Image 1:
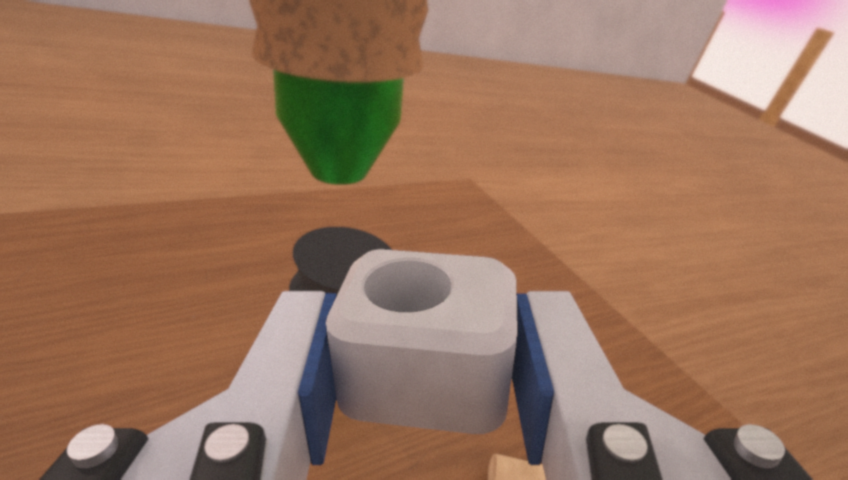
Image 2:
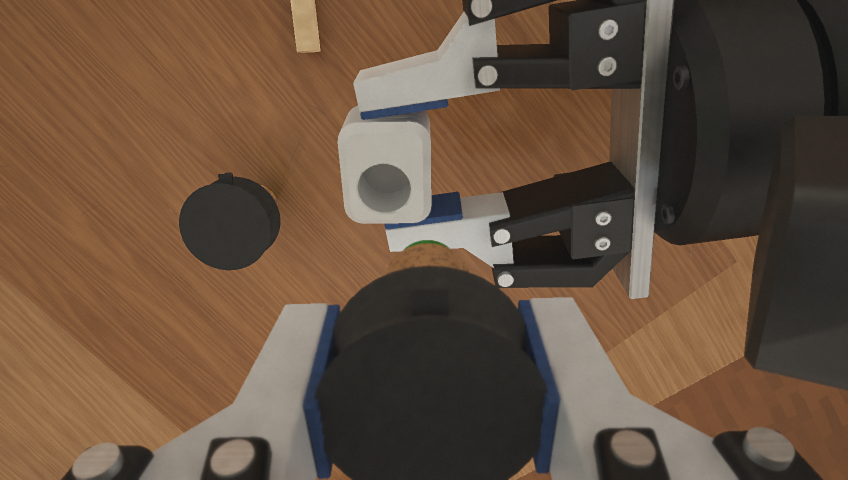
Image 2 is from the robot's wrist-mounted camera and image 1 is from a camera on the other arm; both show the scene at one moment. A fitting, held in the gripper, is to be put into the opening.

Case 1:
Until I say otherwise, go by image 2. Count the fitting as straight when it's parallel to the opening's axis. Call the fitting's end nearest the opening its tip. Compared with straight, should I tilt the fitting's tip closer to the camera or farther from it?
Closer to the camera.
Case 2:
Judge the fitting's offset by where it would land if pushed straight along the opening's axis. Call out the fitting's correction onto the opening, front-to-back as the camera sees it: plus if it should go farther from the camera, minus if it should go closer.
-5 mm
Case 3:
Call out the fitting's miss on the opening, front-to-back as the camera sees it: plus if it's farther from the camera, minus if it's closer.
+5 mm
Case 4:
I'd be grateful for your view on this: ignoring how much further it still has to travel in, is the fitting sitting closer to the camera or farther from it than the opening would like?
farther
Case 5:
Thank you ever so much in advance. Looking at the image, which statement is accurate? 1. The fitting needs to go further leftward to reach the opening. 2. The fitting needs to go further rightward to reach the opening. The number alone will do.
1
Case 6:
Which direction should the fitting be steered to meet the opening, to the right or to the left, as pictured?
It should be steered to the left.
